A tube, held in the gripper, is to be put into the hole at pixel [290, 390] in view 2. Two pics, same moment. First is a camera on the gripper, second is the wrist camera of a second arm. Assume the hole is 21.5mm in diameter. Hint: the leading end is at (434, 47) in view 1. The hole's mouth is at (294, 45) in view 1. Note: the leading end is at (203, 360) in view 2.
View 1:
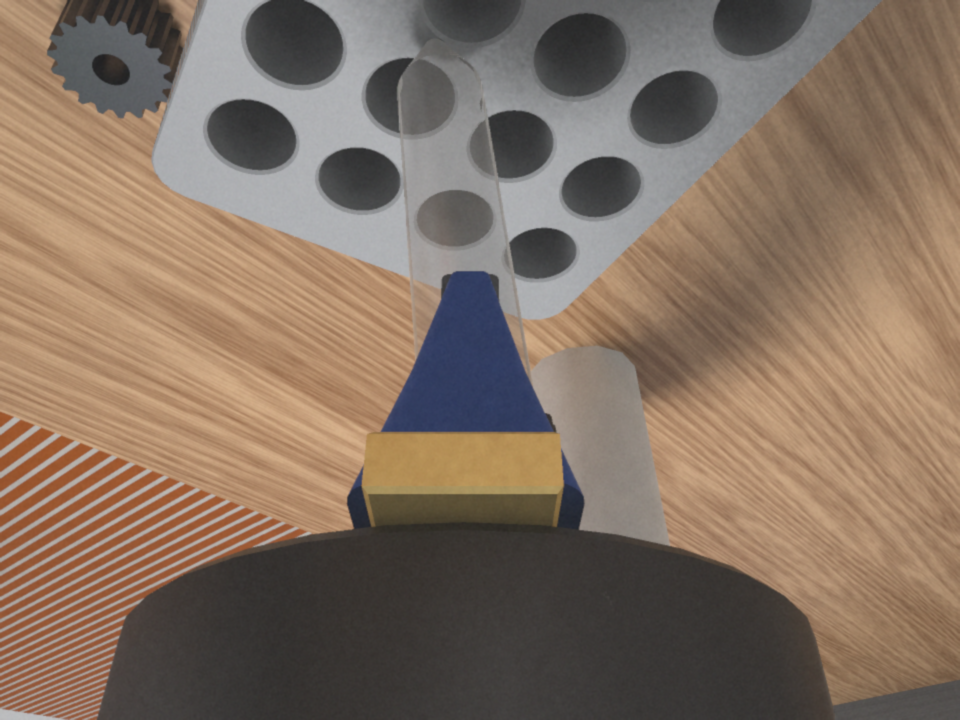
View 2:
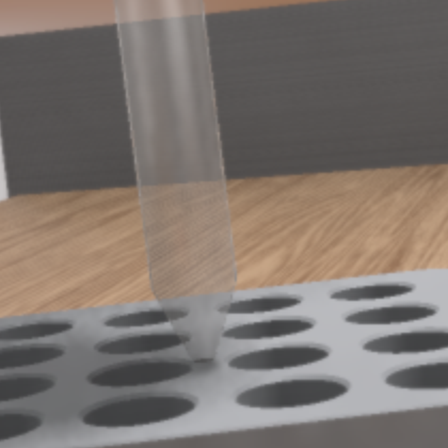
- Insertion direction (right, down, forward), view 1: [-0.05, -0.80, 0.60]
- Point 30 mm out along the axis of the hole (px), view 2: (274, 235)
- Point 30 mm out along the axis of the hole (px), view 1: (280, 130)
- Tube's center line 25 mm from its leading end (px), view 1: (443, 117)
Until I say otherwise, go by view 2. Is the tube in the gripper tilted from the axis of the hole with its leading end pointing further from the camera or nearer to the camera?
Nearer
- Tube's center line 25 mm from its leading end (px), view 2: (189, 242)
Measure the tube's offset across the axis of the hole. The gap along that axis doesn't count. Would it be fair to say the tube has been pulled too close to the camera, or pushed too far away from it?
pushed
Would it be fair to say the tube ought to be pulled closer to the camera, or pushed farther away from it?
pulled
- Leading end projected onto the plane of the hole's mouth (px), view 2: (204, 366)
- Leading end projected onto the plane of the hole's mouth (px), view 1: (434, 44)
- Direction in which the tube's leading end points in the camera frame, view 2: [0.12, 0.99, 0.06]
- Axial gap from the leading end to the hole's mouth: 1.3 mm
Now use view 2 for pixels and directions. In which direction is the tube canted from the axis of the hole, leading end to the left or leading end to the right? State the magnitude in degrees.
1° right
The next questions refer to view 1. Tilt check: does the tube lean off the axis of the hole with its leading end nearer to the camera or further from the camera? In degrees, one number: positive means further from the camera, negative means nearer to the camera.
0
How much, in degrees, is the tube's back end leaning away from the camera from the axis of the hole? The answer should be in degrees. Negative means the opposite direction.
0
